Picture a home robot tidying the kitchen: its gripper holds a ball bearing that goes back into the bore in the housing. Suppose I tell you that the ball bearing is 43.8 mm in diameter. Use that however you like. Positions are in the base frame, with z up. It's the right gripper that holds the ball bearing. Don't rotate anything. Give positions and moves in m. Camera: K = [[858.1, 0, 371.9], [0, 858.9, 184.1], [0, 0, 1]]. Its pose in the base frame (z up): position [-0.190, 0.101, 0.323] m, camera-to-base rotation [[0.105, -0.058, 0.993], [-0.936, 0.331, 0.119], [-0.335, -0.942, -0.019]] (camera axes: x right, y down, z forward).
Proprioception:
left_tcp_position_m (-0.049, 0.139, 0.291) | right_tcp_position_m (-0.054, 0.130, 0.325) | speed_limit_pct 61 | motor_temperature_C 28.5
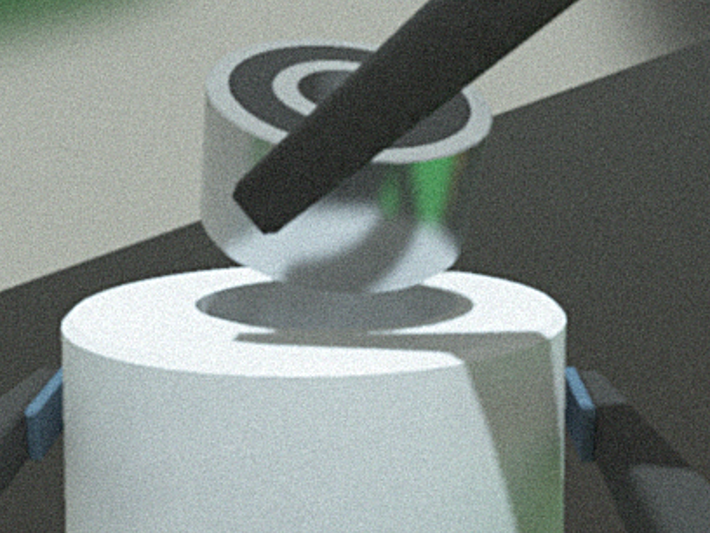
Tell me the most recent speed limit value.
61%
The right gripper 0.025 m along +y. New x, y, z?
(-0.054, 0.155, 0.325)
